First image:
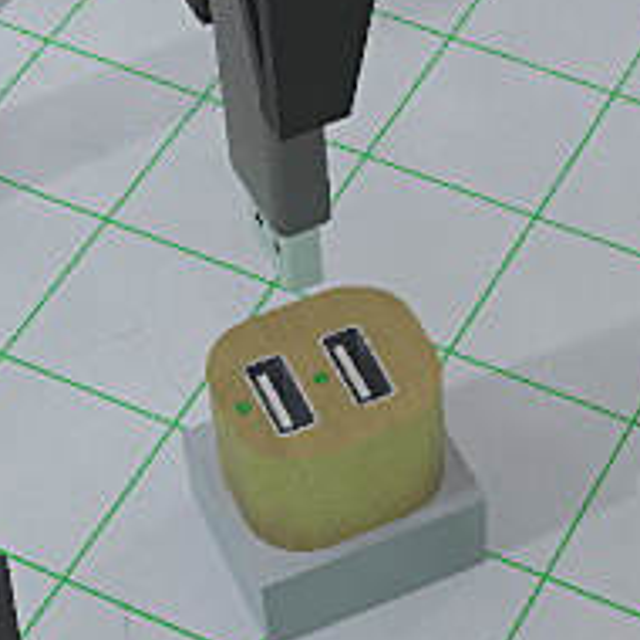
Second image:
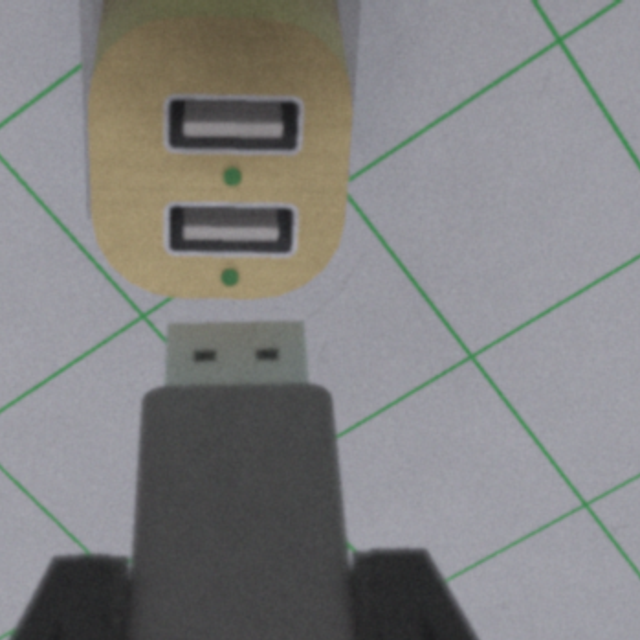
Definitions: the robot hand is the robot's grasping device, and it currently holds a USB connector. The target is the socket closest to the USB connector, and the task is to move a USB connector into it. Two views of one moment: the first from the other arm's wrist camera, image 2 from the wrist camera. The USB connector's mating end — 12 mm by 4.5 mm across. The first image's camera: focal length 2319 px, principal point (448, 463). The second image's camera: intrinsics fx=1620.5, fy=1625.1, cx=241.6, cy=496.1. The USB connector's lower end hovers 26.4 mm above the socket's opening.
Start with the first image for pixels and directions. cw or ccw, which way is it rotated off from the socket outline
ccw

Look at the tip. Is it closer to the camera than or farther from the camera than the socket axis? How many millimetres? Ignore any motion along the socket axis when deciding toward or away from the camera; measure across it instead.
Farther, 1 mm

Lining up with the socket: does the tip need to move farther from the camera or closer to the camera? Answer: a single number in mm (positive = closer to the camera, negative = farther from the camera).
1

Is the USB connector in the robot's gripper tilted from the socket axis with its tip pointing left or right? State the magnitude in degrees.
0°

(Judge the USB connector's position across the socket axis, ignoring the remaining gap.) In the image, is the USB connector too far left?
No

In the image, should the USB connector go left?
Yes

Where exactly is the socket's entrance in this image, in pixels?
(280, 394)

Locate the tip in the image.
(287, 257)

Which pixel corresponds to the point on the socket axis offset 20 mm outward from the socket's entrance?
(269, 297)

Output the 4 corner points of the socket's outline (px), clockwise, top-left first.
(244, 367), (279, 354), (317, 421), (280, 435)

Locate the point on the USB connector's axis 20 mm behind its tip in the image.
(276, 144)

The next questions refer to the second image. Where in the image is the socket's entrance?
(231, 229)

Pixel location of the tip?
(236, 342)

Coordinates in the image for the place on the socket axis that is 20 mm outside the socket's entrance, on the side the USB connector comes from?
(232, 332)

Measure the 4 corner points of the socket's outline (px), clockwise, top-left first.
(168, 205), (294, 207), (292, 253), (168, 251)

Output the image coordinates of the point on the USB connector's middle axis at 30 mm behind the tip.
(240, 560)

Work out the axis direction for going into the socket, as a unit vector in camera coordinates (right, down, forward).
[-0.01, -0.61, 0.80]

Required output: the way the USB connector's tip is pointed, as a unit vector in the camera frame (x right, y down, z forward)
[-0.01, -0.61, 0.80]

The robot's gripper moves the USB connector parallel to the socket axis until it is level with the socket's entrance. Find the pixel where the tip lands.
(233, 203)

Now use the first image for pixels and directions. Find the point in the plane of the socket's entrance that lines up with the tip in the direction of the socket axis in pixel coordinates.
(301, 387)
